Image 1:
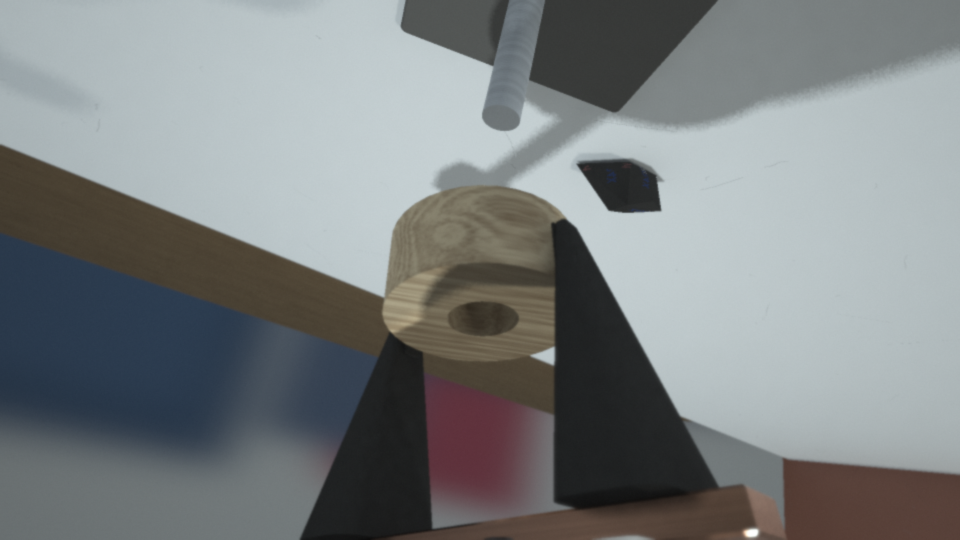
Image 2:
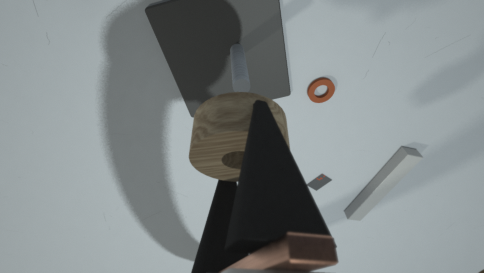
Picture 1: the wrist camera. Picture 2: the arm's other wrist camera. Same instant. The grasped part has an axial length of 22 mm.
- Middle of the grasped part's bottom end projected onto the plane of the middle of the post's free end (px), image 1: [508, 125]
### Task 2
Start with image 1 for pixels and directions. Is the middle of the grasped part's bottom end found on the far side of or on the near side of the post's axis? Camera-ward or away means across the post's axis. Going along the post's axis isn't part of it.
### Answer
Far side
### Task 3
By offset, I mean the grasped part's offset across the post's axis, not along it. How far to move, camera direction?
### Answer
2.1 mm toward the camera.
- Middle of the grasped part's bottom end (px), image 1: [482, 247]
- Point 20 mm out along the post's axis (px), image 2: [243, 103]
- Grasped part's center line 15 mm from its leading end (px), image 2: [239, 148]
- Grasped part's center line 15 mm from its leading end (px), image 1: [482, 295]
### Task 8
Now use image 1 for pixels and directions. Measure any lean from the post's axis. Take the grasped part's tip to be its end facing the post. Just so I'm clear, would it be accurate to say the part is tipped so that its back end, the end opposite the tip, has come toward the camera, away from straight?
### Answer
Yes
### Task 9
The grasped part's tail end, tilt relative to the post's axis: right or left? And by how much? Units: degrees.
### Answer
10° right
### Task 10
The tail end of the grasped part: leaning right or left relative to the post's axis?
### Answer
Right
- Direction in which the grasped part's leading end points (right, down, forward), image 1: [0.00, -0.82, 0.57]
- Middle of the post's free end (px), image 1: [500, 118]
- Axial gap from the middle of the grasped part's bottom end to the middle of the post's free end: 40.9 mm
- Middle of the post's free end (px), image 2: [241, 86]
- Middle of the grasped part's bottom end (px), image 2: [240, 123]
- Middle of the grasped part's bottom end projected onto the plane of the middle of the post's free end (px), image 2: [236, 85]
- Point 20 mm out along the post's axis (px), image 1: [488, 175]
